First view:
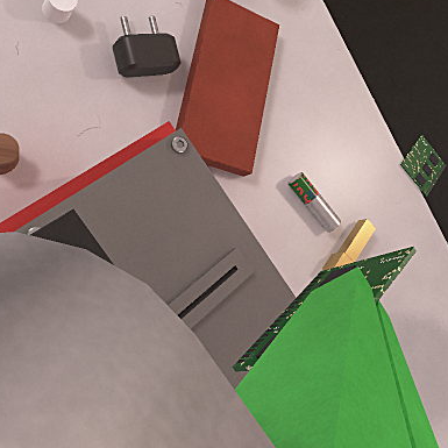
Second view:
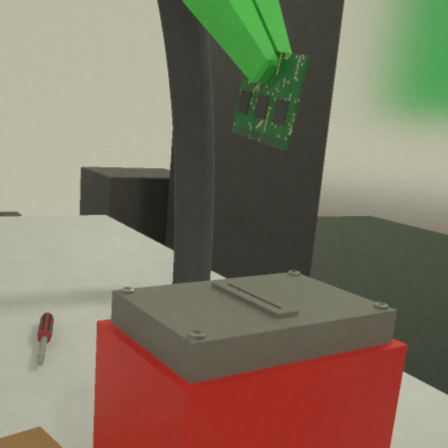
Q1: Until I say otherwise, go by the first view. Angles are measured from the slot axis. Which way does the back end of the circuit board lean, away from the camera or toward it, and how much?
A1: Away from the camera, 4 degrees.
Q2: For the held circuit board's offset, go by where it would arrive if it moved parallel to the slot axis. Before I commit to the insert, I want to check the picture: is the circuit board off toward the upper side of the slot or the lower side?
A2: It's off toward the lower side in the picture.
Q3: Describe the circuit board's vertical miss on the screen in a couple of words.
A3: Too far down
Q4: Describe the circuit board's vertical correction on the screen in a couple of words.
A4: Move it up
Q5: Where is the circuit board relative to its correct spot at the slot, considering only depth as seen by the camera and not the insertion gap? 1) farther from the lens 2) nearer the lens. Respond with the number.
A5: 2
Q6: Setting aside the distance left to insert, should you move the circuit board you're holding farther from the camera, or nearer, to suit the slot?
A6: Farther
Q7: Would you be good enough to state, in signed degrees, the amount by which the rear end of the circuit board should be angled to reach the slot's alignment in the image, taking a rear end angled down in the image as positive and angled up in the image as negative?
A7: +7°
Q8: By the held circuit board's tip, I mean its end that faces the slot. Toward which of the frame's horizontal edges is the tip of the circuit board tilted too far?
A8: Toward the bottom edge
